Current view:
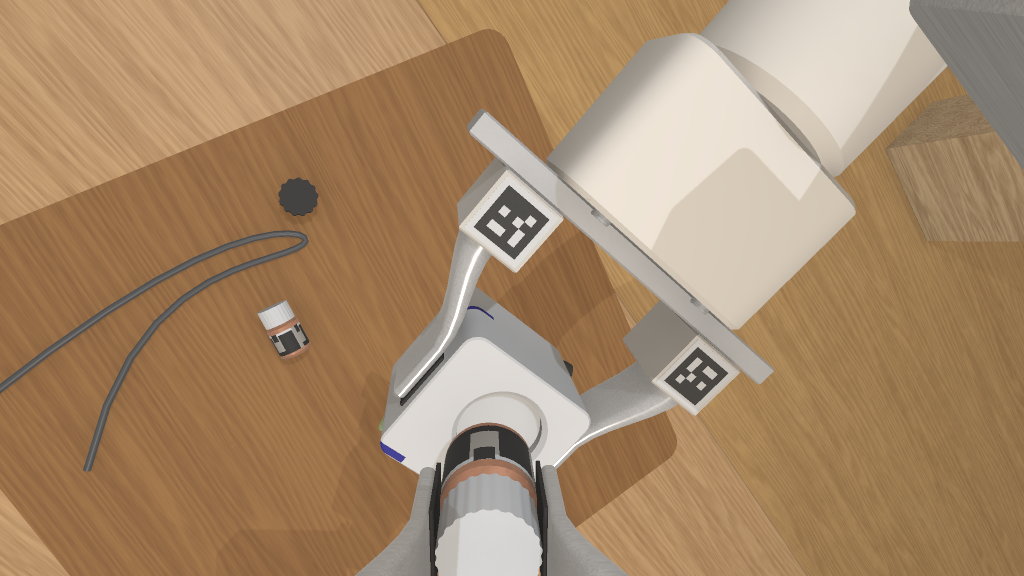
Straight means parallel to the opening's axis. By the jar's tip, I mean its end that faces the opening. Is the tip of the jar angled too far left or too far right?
Too far right
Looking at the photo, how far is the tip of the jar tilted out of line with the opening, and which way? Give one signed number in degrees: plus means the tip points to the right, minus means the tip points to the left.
4°
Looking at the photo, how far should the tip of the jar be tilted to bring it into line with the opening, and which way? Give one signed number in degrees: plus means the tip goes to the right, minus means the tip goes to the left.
-4°
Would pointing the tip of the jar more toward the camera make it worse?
No
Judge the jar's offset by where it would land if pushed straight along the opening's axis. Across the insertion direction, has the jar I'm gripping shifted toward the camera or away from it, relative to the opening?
It has shifted away from the camera.
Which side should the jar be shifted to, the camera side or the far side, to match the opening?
The camera side, 1.4 mm.
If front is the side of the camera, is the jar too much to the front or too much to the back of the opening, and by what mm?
Too much to the back, 1.4 mm.
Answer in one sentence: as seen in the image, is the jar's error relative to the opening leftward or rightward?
Its error is leftward.
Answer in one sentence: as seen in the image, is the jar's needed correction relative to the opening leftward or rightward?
Its needed correction is rightward.
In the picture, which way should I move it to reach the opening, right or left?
right
